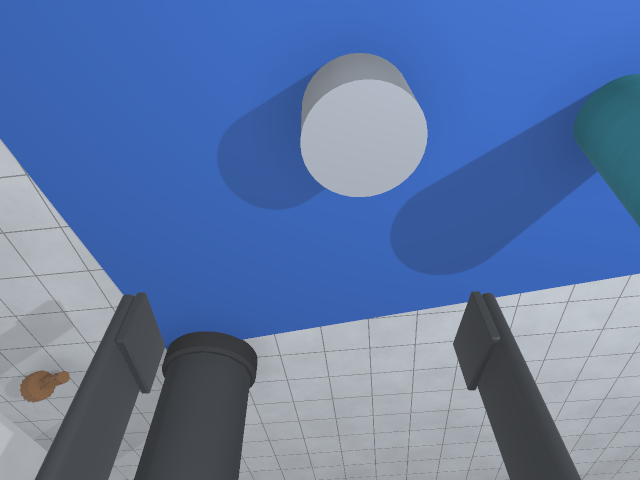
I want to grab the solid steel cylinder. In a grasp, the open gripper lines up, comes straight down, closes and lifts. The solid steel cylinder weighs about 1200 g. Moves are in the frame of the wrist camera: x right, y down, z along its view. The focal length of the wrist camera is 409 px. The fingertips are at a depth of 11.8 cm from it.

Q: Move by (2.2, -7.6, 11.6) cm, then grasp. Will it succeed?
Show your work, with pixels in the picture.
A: Open fingertips: (276, 147) and (429, 148)
Their height above the table: 3.0 cm
Way in: clear.
The fingers overlap it by 1.5 cm from their tips.
Width at the pads: 6.7 cm
Once gripped, the pads press on it head-on.
Weight: about 1200 g
Center of mass: (359, 126), 1.0 cm horizontally from the middle of where it's gripped
The pads can hold that.
Answer: Yes.

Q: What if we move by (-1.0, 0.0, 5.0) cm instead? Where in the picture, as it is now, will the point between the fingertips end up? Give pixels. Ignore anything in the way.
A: (289, 295)

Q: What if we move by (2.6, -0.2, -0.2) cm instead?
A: (400, 314)

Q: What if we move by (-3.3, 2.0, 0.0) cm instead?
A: (197, 387)

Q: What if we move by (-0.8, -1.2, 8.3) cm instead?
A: (299, 262)
